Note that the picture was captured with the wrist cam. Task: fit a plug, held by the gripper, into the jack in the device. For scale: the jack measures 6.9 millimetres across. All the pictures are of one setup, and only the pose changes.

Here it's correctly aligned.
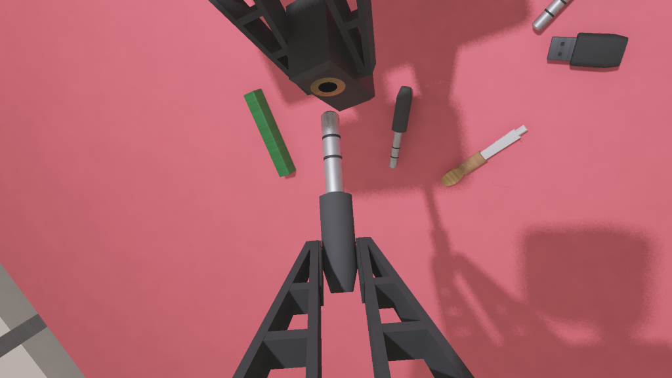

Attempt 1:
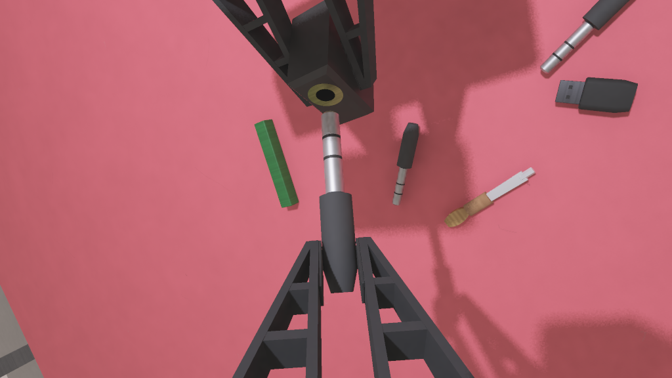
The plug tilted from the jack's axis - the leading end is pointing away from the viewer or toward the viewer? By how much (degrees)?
8° toward
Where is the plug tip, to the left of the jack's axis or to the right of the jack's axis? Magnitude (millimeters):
2 mm right
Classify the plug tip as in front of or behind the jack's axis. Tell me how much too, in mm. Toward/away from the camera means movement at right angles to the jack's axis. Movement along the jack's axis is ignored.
1 mm behind

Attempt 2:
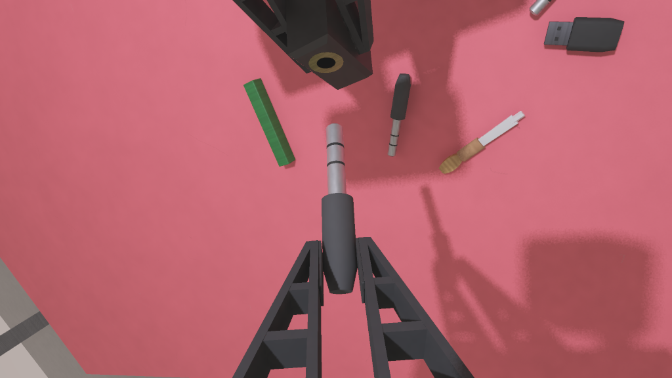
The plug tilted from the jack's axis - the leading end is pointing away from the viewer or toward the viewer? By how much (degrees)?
11° away
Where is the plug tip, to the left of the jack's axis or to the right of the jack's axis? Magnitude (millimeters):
1 mm right
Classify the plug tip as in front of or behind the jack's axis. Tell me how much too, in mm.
10 mm behind

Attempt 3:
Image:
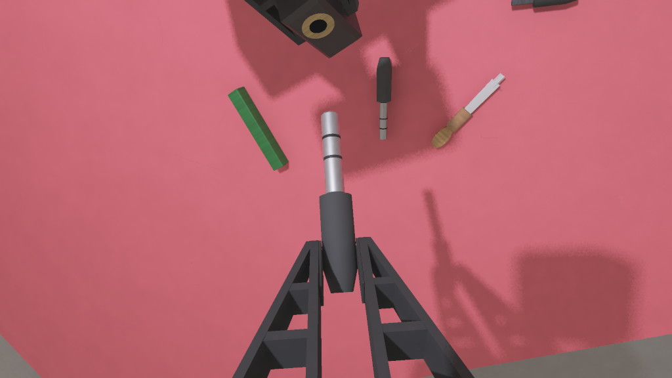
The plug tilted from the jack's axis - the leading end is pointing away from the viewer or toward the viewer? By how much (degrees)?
2° toward
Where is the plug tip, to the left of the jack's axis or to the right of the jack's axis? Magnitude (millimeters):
4 mm left
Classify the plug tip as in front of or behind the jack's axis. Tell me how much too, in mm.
1 mm behind
